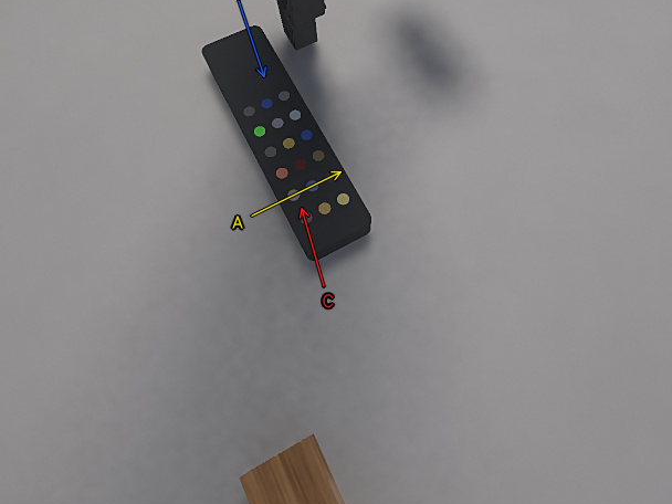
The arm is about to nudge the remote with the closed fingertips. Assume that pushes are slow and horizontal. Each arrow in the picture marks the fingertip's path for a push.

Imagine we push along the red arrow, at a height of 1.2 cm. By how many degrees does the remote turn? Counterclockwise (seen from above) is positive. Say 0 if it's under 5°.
0

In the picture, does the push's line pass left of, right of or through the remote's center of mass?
Through it

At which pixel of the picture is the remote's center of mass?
(282, 135)

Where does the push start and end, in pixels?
From (323, 286) to (301, 208)
